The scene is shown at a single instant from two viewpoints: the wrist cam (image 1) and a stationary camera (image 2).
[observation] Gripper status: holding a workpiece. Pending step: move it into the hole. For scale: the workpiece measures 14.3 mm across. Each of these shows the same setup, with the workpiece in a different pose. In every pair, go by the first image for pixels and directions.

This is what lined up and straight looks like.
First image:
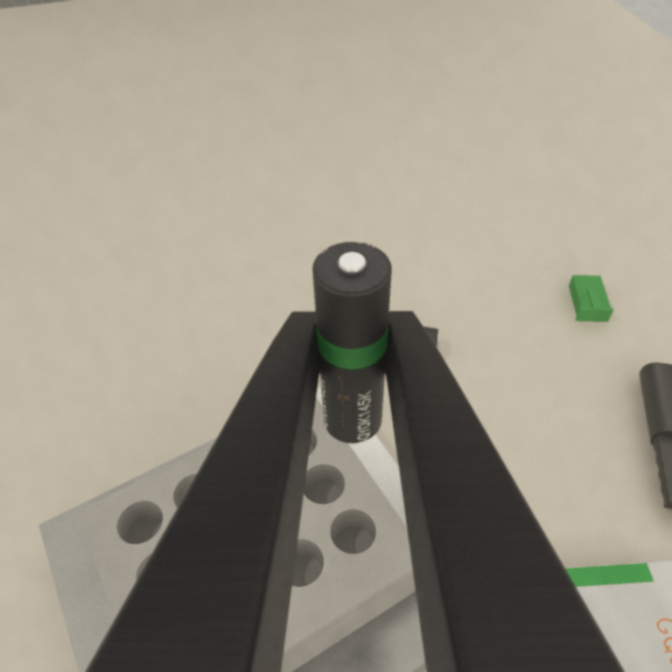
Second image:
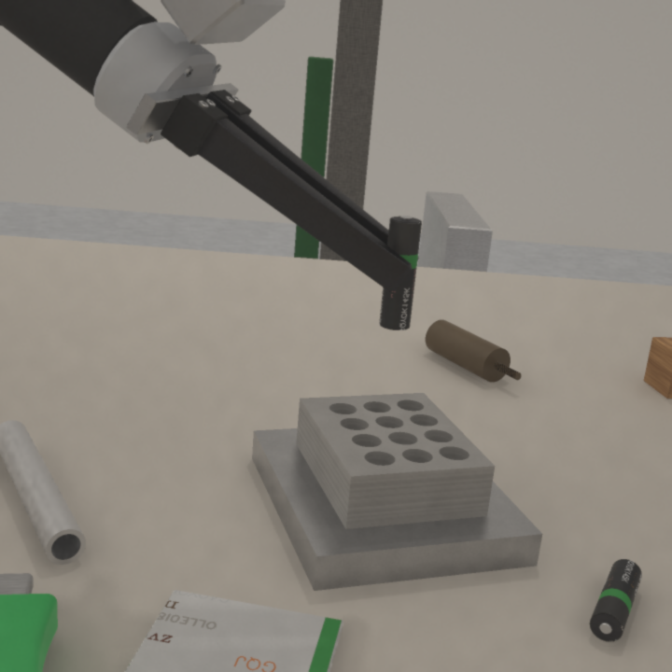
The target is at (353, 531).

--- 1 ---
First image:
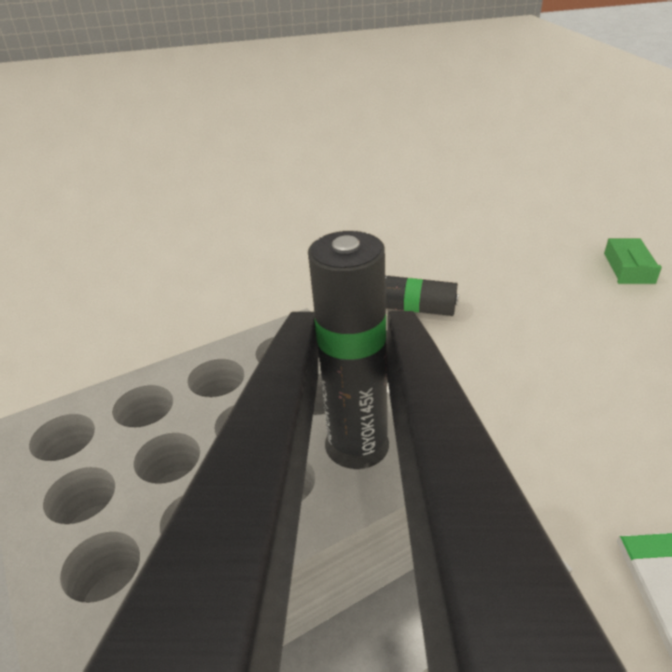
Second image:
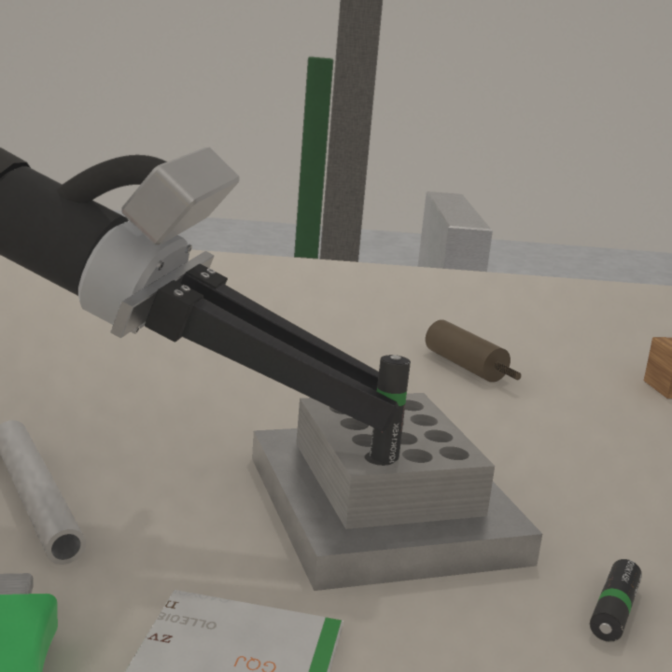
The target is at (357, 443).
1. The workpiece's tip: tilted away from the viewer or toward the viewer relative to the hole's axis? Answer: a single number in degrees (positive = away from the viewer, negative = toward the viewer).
0.1
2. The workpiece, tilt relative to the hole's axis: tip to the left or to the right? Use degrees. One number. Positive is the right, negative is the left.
1.8
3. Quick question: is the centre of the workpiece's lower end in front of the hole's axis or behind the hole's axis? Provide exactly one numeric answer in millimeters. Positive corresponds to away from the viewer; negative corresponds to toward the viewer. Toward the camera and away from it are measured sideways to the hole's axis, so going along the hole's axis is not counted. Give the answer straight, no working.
2
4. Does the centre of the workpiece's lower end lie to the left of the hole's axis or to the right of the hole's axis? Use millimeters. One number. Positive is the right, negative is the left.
0

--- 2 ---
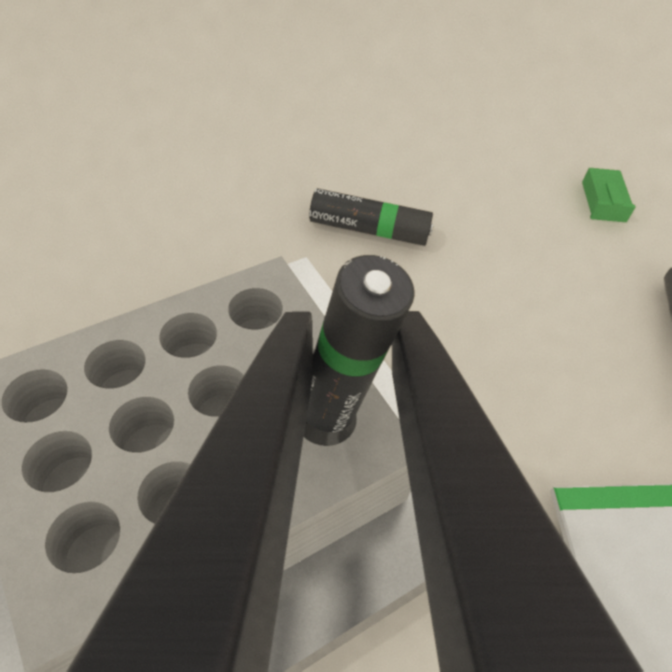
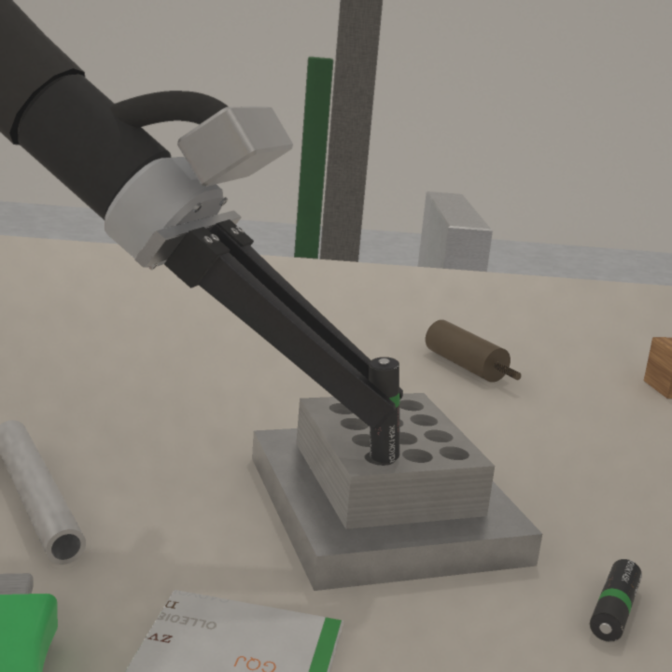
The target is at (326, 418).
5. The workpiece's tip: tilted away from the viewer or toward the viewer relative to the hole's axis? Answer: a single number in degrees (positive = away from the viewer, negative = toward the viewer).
4.5
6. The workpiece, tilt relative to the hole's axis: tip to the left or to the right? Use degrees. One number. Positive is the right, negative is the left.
-7.4
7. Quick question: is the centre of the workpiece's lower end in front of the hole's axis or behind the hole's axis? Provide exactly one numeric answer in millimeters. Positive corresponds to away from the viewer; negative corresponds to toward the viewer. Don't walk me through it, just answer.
2
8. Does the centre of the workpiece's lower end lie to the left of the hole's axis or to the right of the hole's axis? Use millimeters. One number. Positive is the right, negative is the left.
0

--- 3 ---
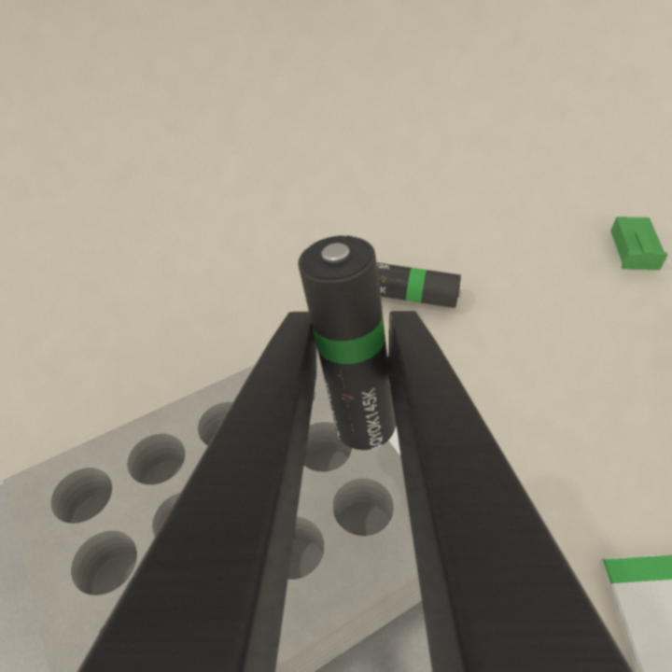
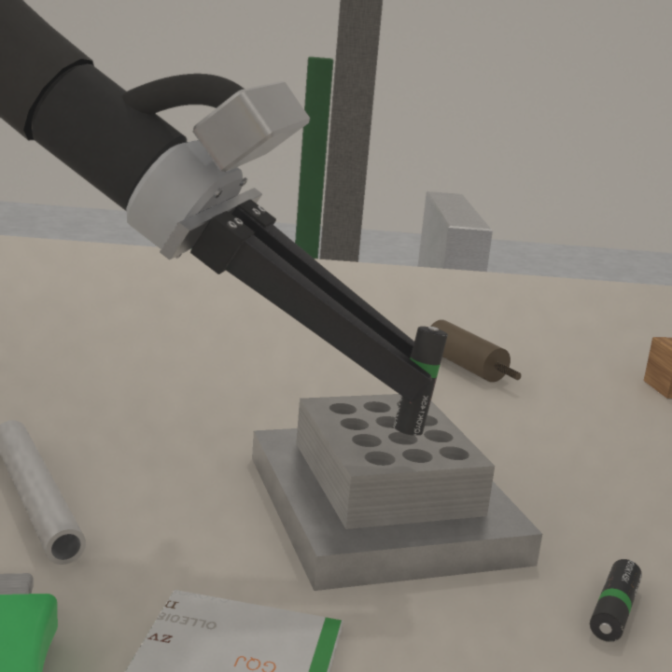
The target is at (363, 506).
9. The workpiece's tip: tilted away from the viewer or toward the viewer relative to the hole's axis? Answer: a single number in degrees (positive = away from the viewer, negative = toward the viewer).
-5.8
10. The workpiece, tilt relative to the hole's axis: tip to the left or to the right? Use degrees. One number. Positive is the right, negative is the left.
7.2
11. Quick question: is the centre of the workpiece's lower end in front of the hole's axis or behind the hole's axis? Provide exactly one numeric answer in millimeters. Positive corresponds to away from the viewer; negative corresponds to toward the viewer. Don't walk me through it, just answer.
12
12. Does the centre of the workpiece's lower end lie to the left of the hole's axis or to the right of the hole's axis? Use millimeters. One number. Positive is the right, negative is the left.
0
